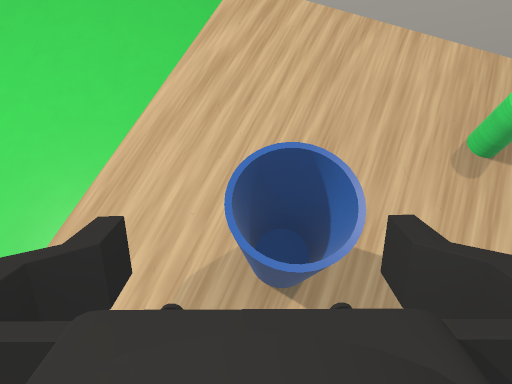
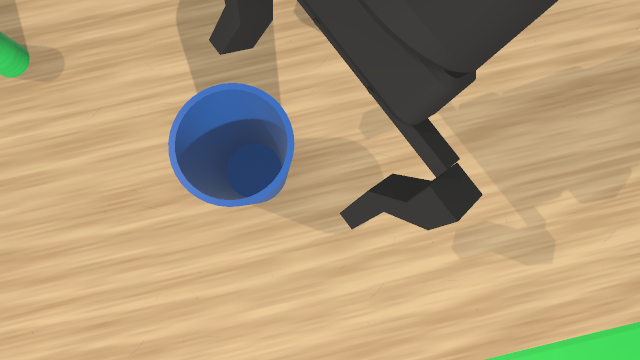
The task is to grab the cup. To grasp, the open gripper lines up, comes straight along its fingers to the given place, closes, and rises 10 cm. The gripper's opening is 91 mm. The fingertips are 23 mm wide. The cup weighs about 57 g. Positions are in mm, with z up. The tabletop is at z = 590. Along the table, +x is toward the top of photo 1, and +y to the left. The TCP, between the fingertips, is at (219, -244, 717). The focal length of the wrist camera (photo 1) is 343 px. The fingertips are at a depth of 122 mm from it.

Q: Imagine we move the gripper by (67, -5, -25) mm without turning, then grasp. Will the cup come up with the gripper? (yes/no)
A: no

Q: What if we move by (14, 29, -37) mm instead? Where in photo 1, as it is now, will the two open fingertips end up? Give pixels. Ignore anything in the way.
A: (99, 238) and (291, 237)
